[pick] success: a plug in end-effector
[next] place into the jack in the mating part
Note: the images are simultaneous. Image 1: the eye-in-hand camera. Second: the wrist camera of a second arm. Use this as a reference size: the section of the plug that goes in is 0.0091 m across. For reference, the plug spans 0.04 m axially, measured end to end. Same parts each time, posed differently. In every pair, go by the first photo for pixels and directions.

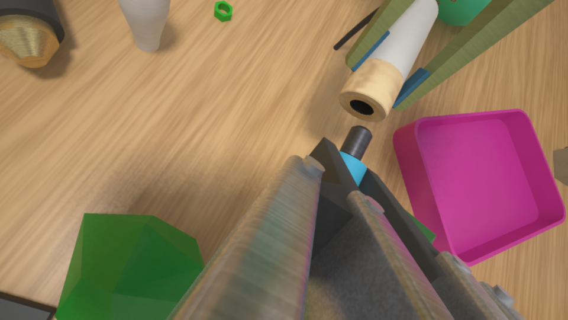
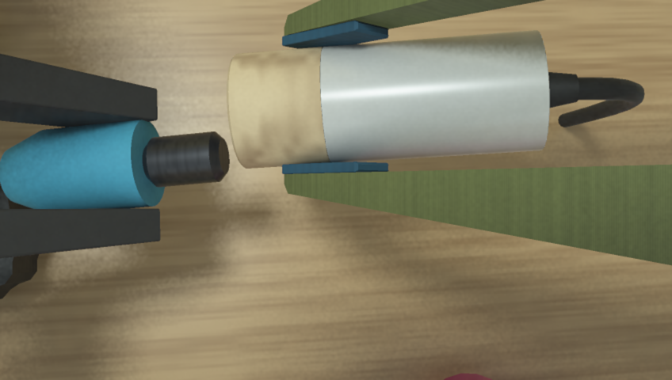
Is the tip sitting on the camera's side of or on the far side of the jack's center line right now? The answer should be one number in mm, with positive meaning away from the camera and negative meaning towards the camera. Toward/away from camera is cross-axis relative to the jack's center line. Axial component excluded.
7.1
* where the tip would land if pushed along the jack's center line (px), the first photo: (367, 120)
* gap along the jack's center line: 4.5 mm

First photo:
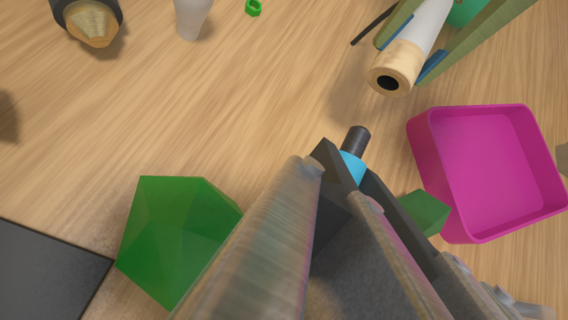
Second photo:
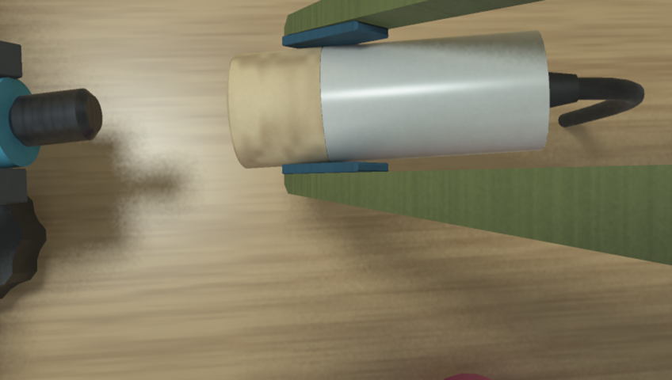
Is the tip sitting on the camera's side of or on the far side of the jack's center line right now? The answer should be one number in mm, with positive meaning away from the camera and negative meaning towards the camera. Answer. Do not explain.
-1.7
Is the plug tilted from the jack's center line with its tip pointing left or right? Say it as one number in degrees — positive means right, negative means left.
-2
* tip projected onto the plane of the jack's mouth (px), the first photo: (387, 80)
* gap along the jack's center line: 25.5 mm

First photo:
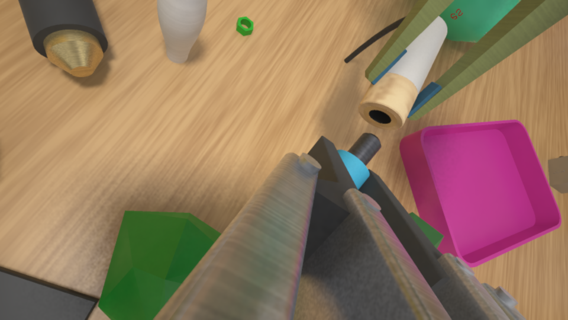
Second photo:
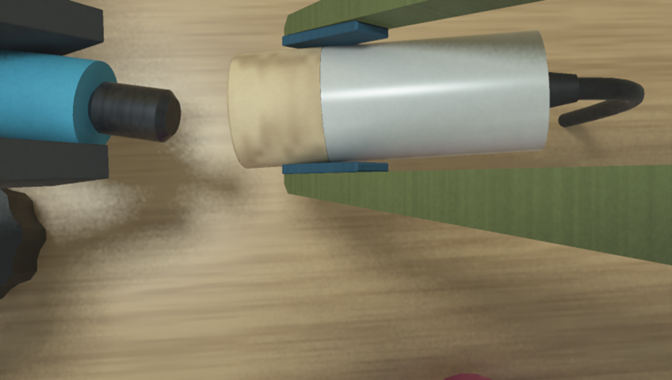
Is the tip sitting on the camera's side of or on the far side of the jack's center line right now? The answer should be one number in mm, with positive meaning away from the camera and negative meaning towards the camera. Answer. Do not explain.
-1.9
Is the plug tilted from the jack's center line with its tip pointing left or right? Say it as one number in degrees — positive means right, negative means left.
12
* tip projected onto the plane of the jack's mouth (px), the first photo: (384, 116)
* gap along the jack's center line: 11.1 mm
